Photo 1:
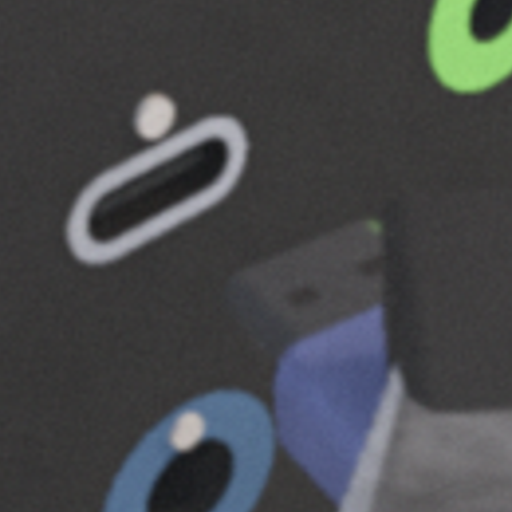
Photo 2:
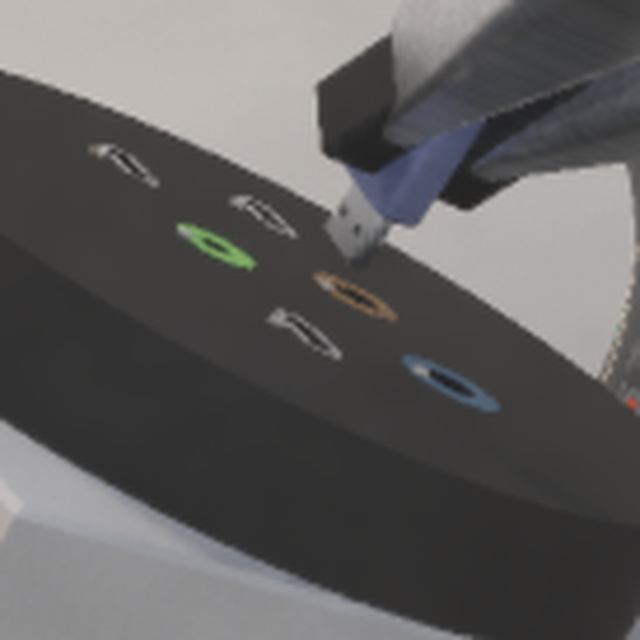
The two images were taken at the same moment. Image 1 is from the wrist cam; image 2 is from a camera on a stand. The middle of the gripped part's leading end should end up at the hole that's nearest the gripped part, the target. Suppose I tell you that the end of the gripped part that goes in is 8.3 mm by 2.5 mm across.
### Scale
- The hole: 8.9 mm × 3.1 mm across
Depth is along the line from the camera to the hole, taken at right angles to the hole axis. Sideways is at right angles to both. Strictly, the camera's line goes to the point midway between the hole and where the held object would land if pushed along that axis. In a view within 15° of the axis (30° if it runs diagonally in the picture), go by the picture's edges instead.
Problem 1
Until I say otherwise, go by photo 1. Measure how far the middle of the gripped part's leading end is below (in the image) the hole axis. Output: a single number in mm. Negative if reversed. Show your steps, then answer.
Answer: Tip at [298, 264], hole at [159, 189]
Gap along the axis ≈ 10.0 mm
Pushed straight in, it lands at [160, 170]
Its miss has a component of 16.6 px up in the image
Scale that way ≈ 20.86 px/mm
Offset = 16.6 / 20.86 = 0.8 mm
So: -0.8

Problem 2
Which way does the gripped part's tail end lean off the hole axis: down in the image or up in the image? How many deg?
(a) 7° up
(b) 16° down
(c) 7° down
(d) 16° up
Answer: c

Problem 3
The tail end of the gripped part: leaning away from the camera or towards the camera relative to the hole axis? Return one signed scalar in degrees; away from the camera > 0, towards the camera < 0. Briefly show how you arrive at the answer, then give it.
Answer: Tip at [298, 264]
10 mm back along its center line: [429, 388]
If it were straight, that would be at [458, 373]
The difference has a component of 13.3 px towards the camera
At about 12.86 px/mm, that's 13.3 / 12.86 = 1.0 mm
Its tail end leans asin(1.0 / 10) = 6° that way, so its tip points away from the camera
So: -6
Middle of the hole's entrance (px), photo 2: [308, 334]
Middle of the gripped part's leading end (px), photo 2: [343, 249]
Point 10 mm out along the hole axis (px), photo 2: [351, 252]
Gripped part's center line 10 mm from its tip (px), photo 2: [393, 173]
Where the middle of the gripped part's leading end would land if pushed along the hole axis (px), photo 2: [300, 330]

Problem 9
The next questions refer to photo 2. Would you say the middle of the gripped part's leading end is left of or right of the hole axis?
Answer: Left

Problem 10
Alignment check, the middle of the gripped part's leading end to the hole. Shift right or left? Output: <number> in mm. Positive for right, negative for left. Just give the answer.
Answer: 1.0
